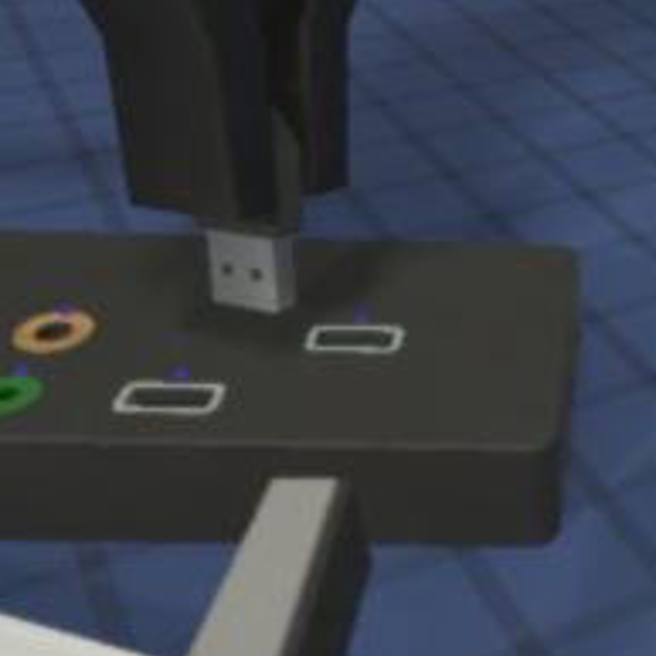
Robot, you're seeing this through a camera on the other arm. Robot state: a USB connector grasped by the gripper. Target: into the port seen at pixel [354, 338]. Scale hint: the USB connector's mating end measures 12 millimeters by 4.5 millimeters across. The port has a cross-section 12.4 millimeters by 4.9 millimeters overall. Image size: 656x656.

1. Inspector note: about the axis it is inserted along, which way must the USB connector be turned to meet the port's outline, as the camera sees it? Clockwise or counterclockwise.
counterclockwise

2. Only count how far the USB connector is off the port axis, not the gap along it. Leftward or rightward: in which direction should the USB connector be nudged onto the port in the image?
Rightward

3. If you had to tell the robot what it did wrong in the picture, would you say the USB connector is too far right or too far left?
I'd say it's too far left.

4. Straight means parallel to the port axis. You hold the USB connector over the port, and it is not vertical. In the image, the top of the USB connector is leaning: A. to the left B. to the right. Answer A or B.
B

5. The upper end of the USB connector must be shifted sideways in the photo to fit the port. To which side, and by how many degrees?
Left, 4°

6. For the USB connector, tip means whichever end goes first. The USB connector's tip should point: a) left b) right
b

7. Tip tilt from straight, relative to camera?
13° toward the camera.

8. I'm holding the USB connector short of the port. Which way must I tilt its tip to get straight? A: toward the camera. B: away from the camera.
B
